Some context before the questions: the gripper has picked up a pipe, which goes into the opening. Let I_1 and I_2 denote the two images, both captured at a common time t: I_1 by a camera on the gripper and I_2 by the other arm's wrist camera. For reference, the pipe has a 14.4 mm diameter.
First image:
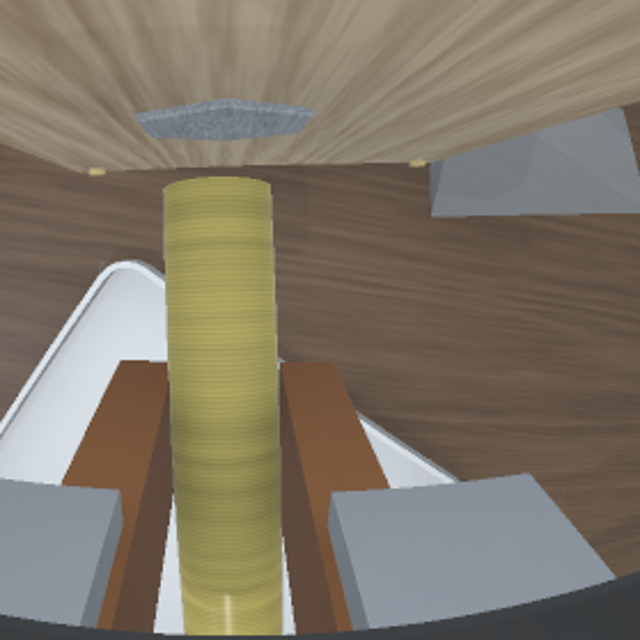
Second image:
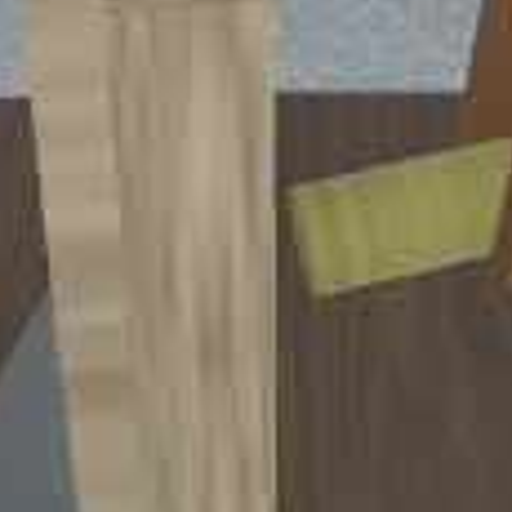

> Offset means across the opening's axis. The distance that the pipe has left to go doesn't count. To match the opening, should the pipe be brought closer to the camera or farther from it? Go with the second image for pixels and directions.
Farther
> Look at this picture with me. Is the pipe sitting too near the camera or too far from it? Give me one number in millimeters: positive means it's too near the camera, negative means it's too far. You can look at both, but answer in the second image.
+2.9 mm
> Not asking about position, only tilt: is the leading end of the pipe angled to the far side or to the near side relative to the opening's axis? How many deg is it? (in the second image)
far side, 4.4 deg
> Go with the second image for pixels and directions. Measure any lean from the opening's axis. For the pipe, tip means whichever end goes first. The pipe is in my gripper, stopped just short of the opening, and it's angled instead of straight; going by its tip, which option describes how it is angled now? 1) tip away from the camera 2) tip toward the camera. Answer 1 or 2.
1
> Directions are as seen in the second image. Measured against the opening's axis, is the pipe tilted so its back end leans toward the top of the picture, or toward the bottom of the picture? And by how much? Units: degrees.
up, 7.2 deg
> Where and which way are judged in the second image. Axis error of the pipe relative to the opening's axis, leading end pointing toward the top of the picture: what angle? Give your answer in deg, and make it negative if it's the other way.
-7.2
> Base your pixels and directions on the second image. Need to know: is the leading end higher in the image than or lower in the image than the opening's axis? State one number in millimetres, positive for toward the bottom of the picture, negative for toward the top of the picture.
-2.1
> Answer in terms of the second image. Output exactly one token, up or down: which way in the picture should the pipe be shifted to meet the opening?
down
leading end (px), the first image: [217, 189]
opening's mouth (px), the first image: [225, 127]
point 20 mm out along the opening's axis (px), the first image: [230, 269]
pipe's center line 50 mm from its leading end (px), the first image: [230, 552]
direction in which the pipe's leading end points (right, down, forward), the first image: [-0.03, -0.99, 0.11]
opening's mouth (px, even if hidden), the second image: [230, 266]
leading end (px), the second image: [300, 243]
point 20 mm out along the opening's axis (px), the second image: [379, 250]
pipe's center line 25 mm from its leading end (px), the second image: [484, 199]
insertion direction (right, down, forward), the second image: [-0.99, 0.10, -0.10]
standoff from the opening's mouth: 9.0 mm
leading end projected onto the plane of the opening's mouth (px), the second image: [232, 250]
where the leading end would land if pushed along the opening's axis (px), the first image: [215, 123]
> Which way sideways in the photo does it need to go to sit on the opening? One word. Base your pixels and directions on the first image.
right
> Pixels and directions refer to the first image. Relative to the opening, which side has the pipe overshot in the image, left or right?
Left
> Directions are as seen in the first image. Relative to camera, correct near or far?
Far
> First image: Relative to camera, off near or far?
Near
